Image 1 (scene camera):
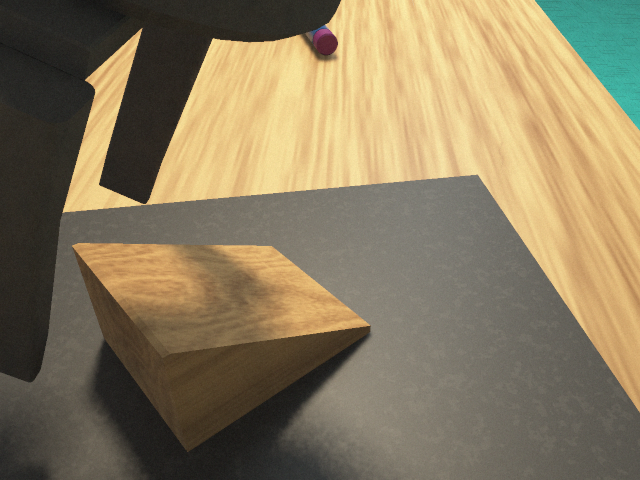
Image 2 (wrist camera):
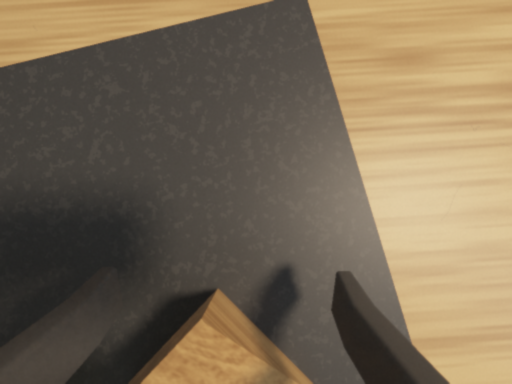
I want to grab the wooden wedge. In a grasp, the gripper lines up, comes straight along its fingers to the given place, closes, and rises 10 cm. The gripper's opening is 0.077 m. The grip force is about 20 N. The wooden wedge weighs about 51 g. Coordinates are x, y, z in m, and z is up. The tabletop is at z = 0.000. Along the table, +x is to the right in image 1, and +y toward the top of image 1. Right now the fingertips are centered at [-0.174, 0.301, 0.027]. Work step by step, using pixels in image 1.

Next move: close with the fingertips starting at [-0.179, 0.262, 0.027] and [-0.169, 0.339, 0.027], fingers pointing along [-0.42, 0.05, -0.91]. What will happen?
Open fingertips: [9, 354] and [121, 195]
Their height above the table: 0.027 m
Way in: clear.
The fingers overlap it by 0.018 m from their tips.
They meet a corner or a slope.
That's too steep for friction to hold.
Answer: It slips out as the fingers close.
